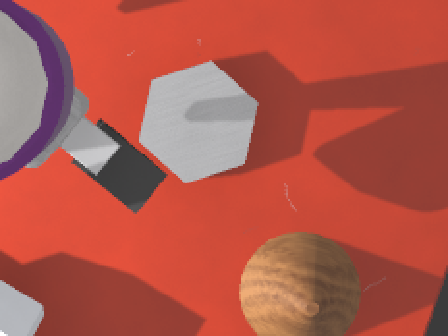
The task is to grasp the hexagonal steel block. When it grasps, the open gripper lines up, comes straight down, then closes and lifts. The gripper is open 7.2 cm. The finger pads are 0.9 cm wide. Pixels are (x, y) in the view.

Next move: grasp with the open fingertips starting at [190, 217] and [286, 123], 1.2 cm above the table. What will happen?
A finger catches its edge, and pushes it aside.
